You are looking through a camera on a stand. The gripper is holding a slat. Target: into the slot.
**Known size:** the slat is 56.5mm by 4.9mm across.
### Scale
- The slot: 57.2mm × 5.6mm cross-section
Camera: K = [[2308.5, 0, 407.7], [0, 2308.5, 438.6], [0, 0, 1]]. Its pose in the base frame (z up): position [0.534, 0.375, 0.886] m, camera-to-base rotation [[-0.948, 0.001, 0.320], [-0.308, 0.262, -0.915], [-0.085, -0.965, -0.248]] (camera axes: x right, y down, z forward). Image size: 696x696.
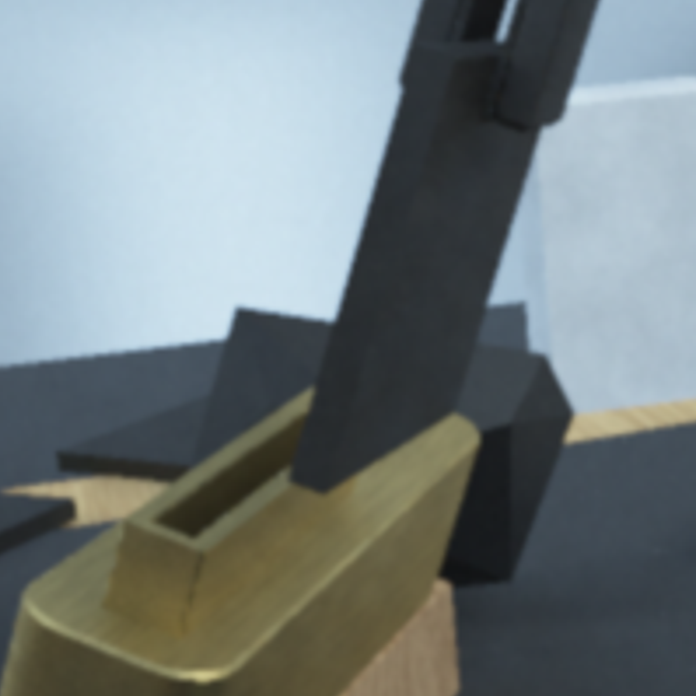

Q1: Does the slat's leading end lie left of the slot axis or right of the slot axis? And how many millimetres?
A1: Right, 13.8 mm

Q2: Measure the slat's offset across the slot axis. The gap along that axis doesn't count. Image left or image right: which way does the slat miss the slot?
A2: Image right

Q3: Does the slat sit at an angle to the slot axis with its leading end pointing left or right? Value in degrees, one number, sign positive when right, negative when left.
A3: -0.5

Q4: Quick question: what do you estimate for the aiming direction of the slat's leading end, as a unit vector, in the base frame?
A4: [0.35, 0.09, -0.93]

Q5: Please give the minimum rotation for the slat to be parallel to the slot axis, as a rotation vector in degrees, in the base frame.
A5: [-5, -1, -2]

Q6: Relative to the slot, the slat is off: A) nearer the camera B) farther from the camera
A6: A

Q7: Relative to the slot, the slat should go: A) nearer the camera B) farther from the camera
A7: B

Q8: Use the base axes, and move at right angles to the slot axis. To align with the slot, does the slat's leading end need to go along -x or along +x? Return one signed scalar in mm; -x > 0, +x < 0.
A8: -13.3

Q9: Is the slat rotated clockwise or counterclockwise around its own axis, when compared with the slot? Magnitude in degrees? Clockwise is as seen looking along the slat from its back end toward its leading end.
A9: 0.0°

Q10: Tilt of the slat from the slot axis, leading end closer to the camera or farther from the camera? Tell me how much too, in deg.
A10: Closer, 5.4°

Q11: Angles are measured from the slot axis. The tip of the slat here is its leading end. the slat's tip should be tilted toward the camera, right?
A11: no

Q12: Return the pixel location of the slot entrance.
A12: (260, 463)

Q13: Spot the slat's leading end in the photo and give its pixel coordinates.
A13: (377, 445)

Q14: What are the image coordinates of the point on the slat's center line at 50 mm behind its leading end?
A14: (492, 65)

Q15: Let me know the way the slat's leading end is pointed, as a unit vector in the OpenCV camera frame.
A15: [-0.28, 0.92, 0.26]

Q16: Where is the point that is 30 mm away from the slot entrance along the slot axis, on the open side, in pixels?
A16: (320, 249)

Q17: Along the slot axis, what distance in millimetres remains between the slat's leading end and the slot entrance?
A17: 8.3 mm

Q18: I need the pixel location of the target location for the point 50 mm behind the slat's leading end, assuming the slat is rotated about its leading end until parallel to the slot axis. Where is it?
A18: (488, 70)

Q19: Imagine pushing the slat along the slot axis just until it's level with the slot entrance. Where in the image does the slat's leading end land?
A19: (360, 503)
